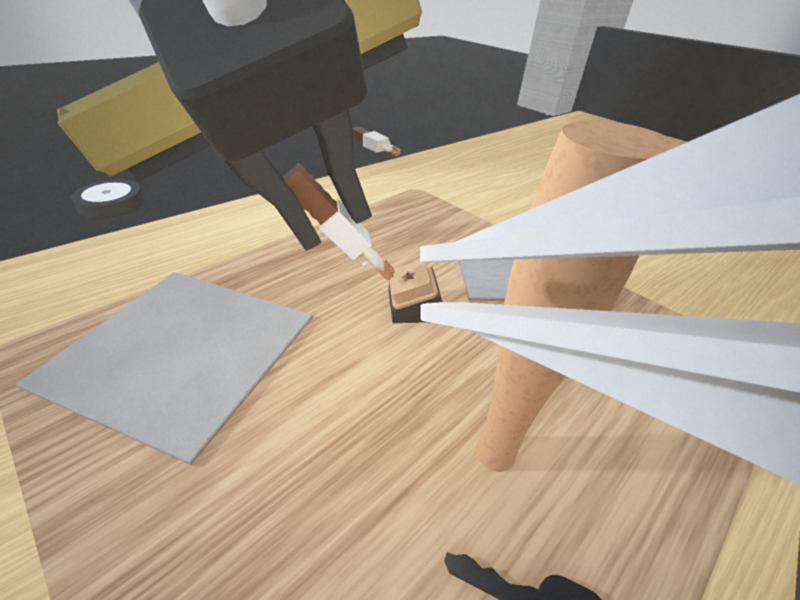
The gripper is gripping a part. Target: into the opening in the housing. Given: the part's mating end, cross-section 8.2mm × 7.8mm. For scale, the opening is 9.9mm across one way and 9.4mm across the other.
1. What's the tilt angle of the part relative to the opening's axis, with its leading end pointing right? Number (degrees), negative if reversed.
18

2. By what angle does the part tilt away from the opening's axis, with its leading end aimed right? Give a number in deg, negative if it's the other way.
18

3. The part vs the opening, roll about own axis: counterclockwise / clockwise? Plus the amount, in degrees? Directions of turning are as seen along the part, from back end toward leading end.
Can't tell exactly from this view: somewhere between 6 deg clockwise and 22 deg counterclockwise. I'd look again from closer, or from another side.

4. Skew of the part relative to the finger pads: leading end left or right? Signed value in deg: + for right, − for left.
17

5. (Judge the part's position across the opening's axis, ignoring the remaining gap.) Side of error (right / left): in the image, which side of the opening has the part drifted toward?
Left

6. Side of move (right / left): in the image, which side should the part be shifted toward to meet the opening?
Right
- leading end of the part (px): (391, 276)
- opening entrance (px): (408, 276)
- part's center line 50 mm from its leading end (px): (330, 215)
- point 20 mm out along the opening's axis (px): (397, 249)
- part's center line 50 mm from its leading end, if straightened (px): (357, 200)
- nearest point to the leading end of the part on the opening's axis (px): (405, 268)
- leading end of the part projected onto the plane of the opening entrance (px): (394, 283)
